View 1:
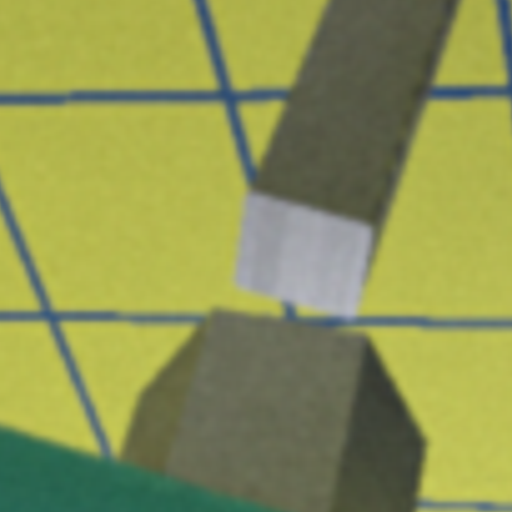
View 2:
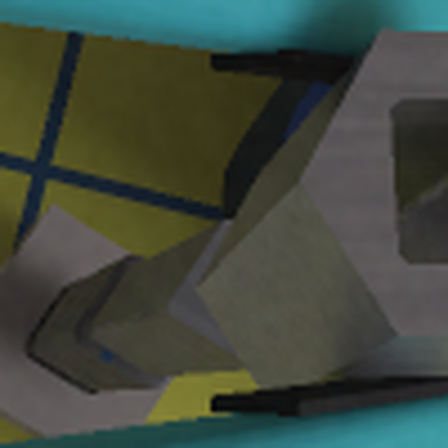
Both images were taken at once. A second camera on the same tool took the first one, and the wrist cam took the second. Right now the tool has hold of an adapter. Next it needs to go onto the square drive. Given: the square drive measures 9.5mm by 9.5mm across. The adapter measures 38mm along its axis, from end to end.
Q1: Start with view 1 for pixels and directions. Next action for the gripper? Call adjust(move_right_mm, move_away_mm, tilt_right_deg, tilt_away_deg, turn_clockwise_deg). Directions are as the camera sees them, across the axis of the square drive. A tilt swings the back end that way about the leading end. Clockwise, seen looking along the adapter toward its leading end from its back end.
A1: adjust(-2.7, -3.4, -4, 5, 34)

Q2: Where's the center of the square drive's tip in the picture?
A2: (301, 257)

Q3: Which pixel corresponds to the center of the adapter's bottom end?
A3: (284, 414)

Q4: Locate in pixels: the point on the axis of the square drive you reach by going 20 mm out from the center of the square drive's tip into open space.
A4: (229, 451)

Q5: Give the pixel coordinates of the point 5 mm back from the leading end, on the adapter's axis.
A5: (272, 463)

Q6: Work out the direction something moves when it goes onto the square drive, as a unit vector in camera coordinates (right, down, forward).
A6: [0.19, -0.77, 0.61]

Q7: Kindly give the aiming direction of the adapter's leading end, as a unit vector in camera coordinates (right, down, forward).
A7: [0.10, -0.75, 0.66]

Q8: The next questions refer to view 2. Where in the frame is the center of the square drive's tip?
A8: (243, 294)

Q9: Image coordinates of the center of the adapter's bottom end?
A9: (330, 287)

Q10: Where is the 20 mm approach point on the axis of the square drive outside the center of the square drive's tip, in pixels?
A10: (298, 279)

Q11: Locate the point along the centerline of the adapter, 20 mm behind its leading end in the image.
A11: (395, 239)

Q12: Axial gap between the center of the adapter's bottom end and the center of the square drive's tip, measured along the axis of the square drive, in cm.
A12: 1.2 cm

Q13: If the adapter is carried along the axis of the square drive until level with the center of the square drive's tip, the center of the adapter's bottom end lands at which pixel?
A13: (294, 296)

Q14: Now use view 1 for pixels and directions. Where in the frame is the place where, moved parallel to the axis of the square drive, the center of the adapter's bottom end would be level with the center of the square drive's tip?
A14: (324, 301)
